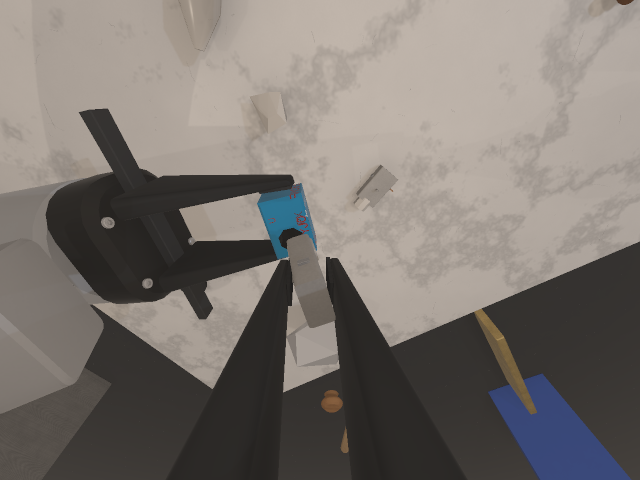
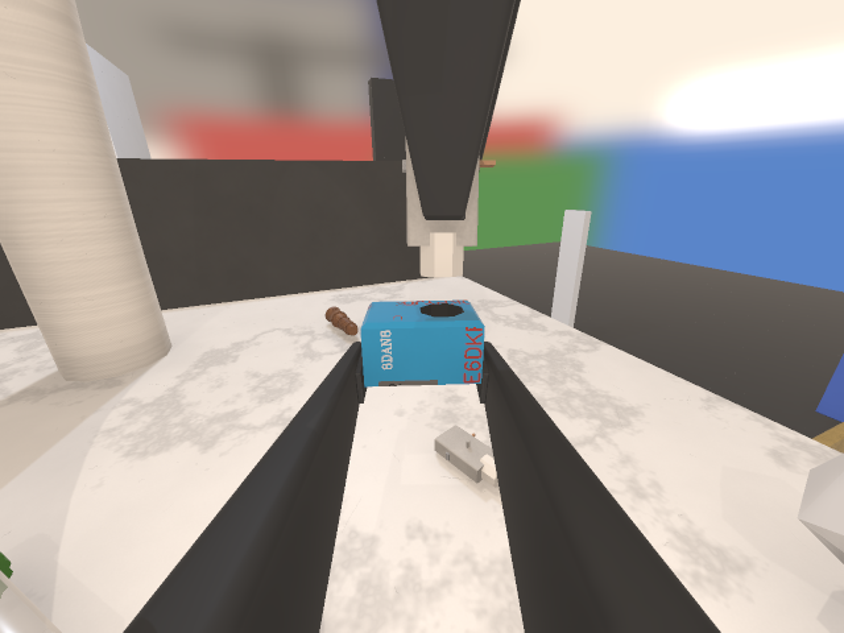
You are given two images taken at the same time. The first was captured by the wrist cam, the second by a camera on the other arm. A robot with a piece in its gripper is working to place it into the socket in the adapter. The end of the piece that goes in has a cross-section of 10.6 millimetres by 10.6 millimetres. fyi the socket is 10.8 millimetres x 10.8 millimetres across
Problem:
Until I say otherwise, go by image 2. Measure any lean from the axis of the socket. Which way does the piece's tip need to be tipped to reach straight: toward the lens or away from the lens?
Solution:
Away from the lens, by 8°.
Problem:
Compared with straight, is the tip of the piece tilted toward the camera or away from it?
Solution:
The tip is tilted 8° toward the camera.
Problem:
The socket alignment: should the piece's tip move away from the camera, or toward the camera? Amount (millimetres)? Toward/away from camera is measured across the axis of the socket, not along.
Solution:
Toward, 4 mm
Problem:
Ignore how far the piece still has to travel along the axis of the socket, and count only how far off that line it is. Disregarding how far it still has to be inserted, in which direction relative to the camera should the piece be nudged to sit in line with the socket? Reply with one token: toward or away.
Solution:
toward
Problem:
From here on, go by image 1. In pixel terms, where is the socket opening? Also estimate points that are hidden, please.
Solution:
[291, 239]
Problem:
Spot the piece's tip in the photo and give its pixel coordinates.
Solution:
[300, 246]
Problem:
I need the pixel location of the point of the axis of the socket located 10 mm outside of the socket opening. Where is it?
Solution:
[290, 251]
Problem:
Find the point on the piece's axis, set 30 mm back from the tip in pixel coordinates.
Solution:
[312, 290]
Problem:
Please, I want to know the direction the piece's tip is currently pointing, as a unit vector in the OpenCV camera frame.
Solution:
[-0.19, -0.44, 0.88]
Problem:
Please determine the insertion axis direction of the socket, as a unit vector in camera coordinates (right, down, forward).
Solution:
[-0.05, -0.47, 0.88]
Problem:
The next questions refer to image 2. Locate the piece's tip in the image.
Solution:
[441, 275]
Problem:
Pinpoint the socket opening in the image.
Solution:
[441, 309]
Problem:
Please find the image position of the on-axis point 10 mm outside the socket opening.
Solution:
[442, 270]
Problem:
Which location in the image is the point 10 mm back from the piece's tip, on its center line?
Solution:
[441, 235]
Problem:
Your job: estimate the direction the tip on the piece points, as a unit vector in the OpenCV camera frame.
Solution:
[0.01, 0.98, 0.19]
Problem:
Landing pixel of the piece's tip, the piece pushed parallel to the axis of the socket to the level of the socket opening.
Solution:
[440, 305]
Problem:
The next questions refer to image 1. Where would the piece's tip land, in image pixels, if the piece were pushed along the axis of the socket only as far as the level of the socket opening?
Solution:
[300, 237]
